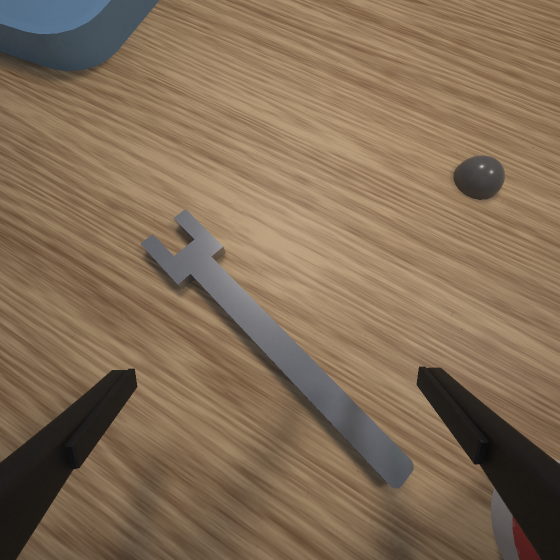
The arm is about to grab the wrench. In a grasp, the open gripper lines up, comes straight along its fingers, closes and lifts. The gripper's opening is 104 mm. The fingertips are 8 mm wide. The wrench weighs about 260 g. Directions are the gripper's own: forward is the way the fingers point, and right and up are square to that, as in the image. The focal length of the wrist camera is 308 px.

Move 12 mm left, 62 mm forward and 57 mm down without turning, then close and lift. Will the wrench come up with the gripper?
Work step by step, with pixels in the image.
Open fingertips: (173, 400) and (342, 398)
Their height above the table: -23 mm
Way in: a finger hits the wrench at (363, 457).
Answer: No

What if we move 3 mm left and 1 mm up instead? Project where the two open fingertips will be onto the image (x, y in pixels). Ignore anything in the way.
(129, 375) and (410, 373)

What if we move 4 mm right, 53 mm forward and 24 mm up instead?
(183, 276) and (385, 275)

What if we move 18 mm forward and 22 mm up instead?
(148, 303) and (404, 302)

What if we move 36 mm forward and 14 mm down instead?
(171, 359) and (382, 358)

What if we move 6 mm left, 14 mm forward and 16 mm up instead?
(130, 321) and (391, 320)

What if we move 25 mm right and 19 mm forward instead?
(214, 351) and (456, 350)
